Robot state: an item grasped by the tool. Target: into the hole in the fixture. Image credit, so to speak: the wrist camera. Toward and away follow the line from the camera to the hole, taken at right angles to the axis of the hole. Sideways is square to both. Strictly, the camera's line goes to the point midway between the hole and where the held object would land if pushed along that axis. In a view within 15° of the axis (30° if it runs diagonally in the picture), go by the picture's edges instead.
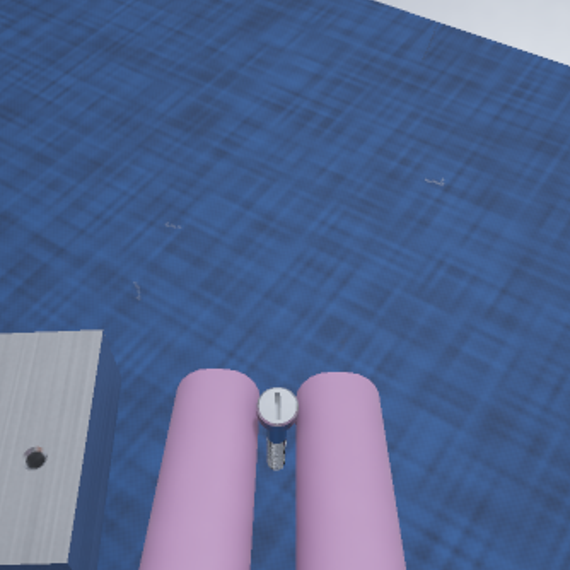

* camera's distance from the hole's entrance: 14.9 cm
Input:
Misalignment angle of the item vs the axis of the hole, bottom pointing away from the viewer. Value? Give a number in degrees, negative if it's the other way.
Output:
9
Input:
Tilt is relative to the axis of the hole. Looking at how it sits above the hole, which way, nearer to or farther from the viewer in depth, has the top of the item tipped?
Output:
Toward the viewer
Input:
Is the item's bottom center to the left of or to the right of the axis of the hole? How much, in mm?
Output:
right, 37 mm
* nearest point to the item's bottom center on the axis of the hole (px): (25, 444)
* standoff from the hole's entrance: 5 mm
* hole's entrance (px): (34, 458)
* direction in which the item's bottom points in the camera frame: [-0.01, 0.49, 0.87]
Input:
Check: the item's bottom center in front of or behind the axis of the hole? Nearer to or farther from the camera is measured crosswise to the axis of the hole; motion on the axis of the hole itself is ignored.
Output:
in front
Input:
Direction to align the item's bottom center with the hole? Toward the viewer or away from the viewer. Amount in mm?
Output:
away, 22 mm
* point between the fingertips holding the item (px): (277, 398)
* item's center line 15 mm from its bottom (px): (276, 431)
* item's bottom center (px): (276, 461)
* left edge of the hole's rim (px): (25, 462)
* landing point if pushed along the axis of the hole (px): (277, 475)
